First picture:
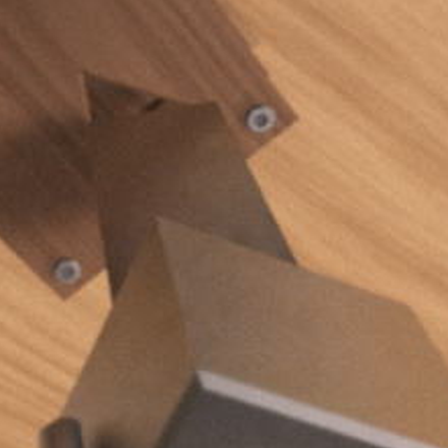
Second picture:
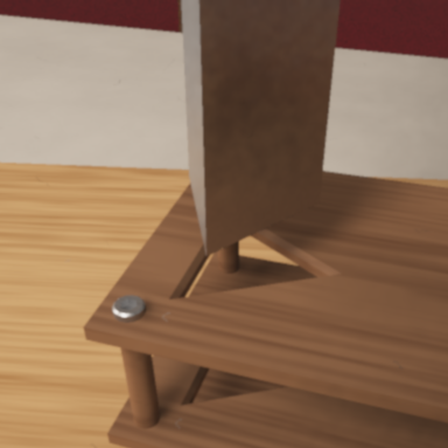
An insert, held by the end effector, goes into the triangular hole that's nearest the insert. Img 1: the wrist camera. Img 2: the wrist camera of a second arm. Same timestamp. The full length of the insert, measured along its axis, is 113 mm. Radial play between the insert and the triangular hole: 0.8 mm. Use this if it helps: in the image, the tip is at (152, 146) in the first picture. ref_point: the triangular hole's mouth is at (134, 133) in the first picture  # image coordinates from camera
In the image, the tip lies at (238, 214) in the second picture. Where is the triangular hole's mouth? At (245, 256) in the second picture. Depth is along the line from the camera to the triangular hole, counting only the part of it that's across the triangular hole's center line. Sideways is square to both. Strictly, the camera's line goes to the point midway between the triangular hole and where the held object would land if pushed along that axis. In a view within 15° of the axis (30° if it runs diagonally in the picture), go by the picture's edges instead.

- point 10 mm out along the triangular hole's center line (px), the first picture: (140, 153)
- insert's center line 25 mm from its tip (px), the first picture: (168, 199)
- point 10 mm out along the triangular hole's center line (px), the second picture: (245, 209)
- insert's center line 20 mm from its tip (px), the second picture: (239, 100)
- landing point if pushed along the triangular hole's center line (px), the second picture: (239, 265)
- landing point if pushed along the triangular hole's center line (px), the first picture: (146, 125)
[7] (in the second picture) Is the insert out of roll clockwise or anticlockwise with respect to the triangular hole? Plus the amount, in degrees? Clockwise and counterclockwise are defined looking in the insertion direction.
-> 27.6 deg anticlockwise
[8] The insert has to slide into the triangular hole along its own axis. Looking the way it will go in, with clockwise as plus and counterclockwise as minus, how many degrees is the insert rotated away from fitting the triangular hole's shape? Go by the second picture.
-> -27.6°
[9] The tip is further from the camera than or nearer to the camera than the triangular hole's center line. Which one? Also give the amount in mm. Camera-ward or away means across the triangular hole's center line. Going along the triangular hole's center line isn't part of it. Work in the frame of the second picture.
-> 2.4 mm nearer
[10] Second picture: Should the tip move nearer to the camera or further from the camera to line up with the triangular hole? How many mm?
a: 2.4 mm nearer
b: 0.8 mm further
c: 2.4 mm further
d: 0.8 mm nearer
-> c
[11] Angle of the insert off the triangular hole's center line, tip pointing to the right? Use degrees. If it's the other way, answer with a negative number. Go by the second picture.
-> -1.5
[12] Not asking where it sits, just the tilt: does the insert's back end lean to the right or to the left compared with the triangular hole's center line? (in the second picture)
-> right
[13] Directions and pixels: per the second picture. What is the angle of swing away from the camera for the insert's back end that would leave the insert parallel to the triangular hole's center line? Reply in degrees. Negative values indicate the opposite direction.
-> 0.6
